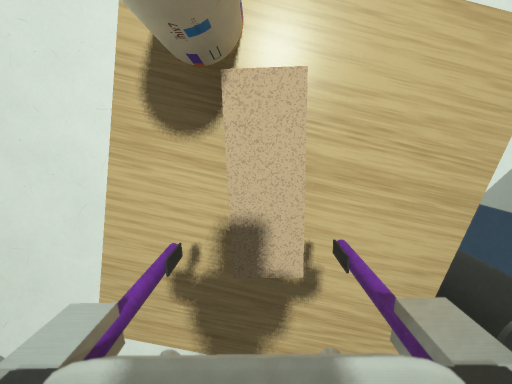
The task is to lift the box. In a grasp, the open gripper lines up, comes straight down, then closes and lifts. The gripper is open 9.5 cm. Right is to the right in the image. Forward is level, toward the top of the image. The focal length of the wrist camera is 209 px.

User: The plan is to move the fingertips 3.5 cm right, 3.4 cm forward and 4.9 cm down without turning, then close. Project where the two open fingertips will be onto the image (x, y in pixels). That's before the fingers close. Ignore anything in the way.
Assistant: [242, 183] and [359, 179]

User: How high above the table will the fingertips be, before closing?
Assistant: 1.5 cm

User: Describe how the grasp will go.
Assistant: A finger hits the box on the way in.
